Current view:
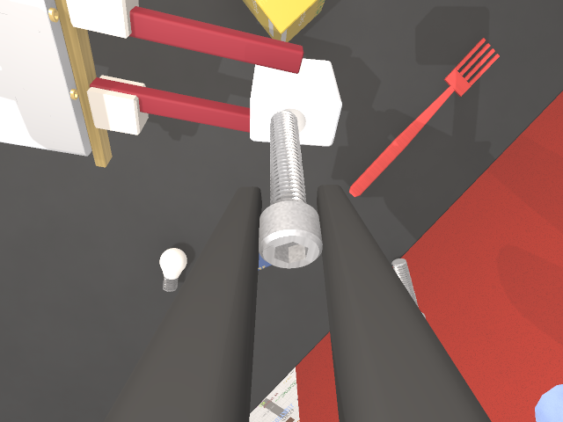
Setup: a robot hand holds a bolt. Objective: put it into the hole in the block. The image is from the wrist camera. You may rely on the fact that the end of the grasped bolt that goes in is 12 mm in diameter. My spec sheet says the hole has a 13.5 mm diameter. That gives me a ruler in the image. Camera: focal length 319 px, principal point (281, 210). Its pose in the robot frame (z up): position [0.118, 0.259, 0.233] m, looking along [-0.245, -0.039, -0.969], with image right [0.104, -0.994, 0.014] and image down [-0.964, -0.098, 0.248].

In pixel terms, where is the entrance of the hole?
(290, 122)
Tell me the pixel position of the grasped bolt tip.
(283, 122)
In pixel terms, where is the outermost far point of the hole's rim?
(291, 135)
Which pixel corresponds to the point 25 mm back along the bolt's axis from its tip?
(285, 158)
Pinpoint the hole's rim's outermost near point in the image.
(290, 108)
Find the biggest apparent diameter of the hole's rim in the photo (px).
30
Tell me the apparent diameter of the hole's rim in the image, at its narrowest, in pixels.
27
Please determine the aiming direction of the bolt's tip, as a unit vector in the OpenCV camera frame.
[-0.03, -0.74, 0.67]
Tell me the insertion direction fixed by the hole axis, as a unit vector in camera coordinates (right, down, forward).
[0.00, -0.72, 0.69]
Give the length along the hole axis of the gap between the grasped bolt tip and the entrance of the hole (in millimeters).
5.0
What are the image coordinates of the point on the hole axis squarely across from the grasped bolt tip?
(291, 128)
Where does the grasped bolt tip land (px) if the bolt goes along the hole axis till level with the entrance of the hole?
(283, 116)
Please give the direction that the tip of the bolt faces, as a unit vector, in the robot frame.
[0.54, 0.07, -0.84]
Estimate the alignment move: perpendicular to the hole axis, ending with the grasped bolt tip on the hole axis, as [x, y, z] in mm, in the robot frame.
[-2.2, -3.5, -1.6]
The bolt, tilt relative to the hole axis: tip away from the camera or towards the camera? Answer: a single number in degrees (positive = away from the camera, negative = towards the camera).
-1
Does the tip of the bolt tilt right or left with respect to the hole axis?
Left
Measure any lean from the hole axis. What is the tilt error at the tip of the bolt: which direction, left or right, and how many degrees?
Left, 2°
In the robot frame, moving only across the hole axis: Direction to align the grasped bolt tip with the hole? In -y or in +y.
-y
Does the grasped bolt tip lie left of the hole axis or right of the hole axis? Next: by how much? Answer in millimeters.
3.1 mm left
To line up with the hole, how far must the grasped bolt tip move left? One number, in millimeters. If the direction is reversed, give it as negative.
-3.1
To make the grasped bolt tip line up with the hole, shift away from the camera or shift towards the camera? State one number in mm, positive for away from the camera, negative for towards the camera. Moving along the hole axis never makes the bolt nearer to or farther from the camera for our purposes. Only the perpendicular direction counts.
3.1
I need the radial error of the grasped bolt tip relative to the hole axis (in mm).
4.4
